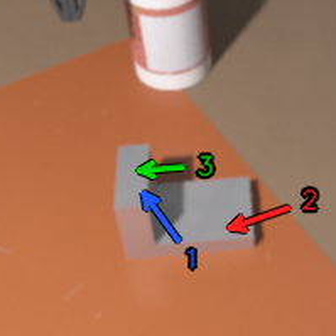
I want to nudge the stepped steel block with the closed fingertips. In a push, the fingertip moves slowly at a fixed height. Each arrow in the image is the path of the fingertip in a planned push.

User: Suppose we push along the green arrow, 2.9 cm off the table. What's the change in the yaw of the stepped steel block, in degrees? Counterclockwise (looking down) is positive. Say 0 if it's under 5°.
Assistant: 20
